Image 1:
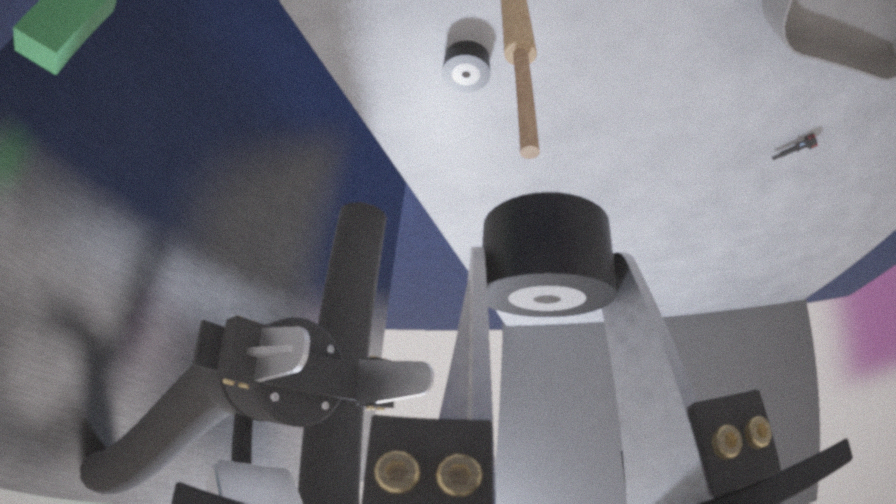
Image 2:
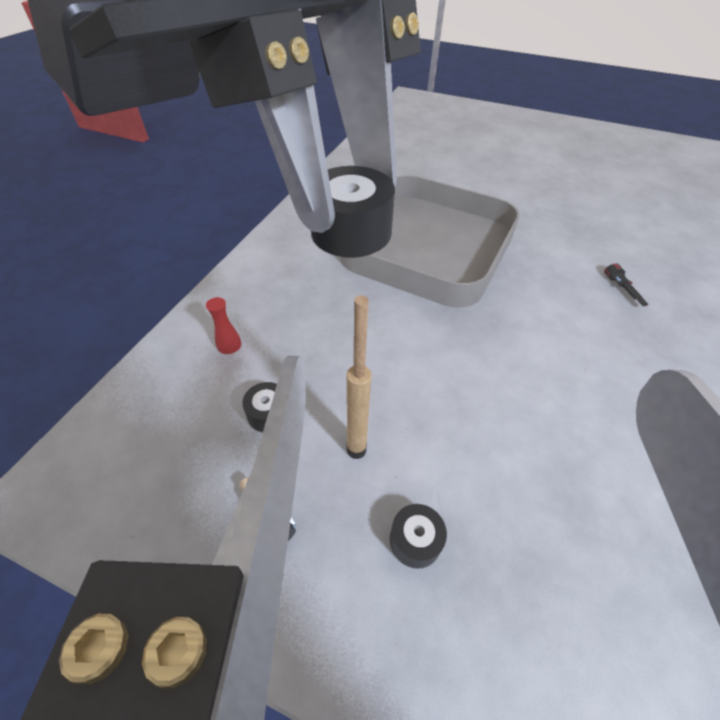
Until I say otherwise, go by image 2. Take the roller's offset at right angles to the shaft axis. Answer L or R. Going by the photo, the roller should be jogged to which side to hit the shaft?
R

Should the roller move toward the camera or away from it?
toward

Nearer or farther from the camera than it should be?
farther
